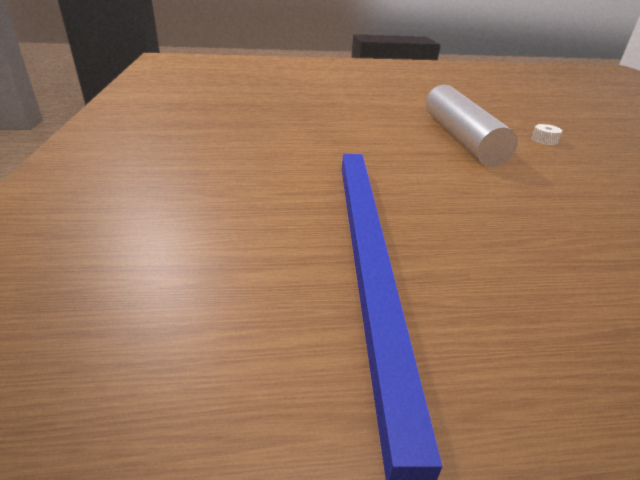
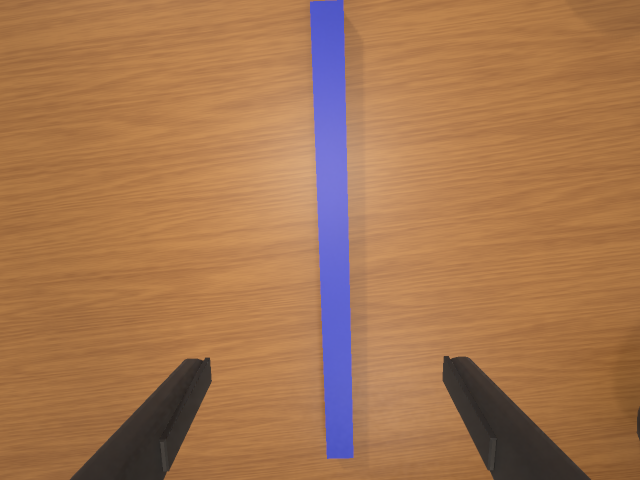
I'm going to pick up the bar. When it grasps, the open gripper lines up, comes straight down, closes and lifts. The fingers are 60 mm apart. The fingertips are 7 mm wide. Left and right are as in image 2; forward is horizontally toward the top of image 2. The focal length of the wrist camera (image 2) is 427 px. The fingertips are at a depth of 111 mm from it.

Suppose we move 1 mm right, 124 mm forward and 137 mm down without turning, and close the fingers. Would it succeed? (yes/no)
yes
